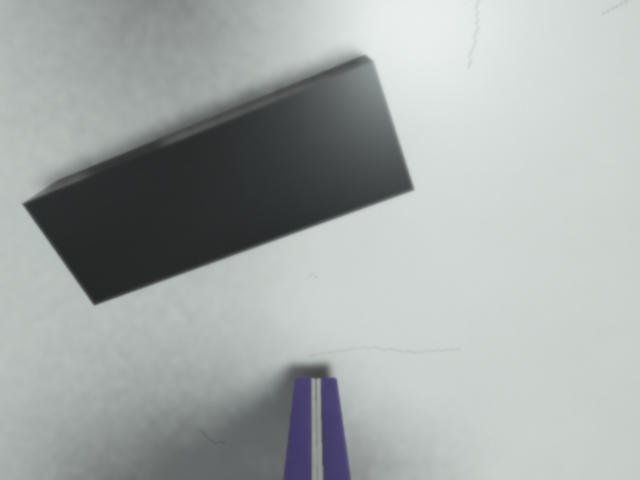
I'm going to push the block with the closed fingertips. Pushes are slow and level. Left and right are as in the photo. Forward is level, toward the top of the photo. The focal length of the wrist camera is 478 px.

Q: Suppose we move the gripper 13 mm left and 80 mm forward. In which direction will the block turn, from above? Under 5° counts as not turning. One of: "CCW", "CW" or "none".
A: CCW

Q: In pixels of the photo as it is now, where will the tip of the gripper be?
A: (251, 106)

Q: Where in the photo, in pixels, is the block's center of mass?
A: (224, 184)

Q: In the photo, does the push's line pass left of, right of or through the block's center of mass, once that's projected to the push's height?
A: Right of it

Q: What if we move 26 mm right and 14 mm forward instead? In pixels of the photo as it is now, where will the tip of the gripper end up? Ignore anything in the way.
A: (413, 361)

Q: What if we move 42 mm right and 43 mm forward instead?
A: (490, 261)
